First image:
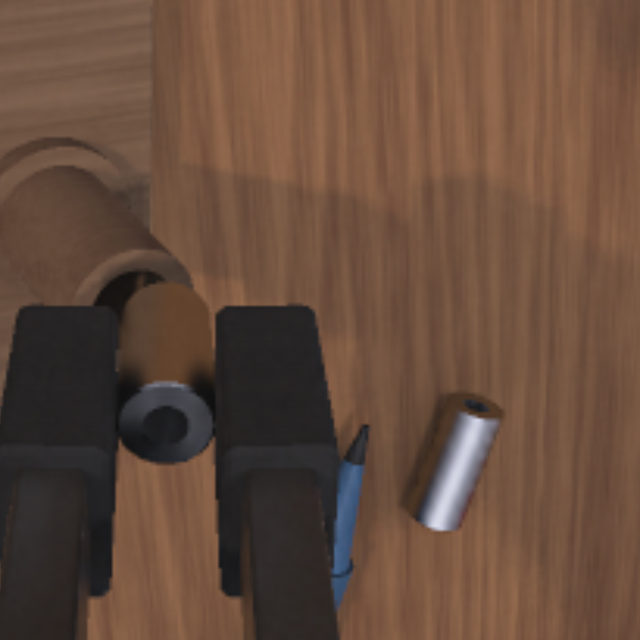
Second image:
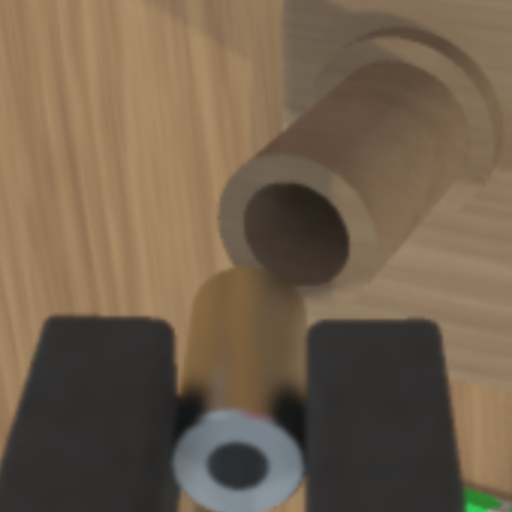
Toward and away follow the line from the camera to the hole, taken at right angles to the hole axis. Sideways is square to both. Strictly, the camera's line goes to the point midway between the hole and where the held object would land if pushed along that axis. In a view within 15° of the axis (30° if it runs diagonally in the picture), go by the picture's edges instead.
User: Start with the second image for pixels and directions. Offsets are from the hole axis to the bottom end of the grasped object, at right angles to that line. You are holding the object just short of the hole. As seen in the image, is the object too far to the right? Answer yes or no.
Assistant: Yes

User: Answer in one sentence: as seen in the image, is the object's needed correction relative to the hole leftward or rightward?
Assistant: Its needed correction is leftward.

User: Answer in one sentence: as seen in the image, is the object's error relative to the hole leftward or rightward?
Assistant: Its error is rightward.

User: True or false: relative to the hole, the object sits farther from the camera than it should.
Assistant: True

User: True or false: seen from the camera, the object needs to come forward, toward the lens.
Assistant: True

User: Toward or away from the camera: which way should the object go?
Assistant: Toward the camera

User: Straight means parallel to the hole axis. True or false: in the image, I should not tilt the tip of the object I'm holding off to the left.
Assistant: True
